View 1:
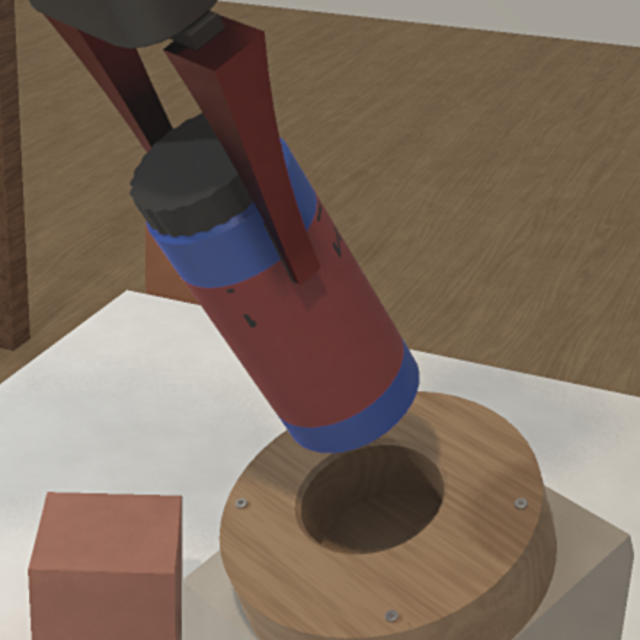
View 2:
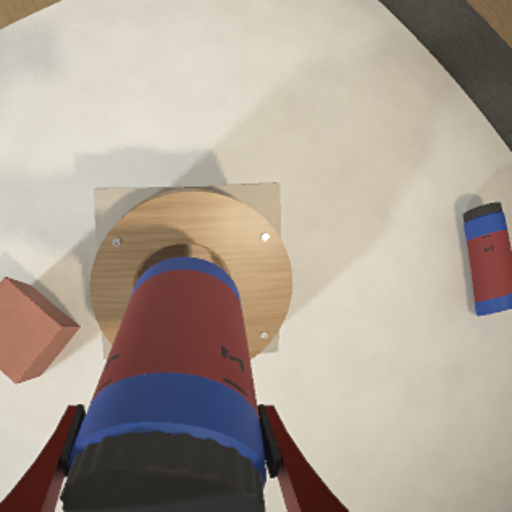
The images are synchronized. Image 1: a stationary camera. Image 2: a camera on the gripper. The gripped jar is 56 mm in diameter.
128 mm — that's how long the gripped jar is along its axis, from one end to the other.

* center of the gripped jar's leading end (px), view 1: (354,399)
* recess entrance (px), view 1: (370,494)
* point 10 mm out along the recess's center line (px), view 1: (364,477)
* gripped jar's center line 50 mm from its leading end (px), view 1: (297,312)
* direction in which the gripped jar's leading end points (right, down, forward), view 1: [0.49, 0.67, 0.55]
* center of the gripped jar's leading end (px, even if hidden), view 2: (185,303)
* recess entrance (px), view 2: (182,288)
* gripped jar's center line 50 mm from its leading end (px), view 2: (180,360)
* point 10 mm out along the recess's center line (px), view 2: (183,293)
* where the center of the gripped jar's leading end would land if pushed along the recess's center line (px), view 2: (183,278)
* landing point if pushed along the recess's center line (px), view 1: (383,484)
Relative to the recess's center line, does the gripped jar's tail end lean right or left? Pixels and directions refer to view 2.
left
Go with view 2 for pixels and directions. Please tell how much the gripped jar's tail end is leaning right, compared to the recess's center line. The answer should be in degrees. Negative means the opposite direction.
-5.5
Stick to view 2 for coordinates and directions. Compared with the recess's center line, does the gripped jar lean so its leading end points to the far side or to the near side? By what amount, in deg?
near side, 8.9°
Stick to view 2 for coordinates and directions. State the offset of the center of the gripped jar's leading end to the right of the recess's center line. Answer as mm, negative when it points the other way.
+0.8
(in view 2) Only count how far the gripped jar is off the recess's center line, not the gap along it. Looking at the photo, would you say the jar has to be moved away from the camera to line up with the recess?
Yes
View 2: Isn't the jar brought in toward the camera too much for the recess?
Yes
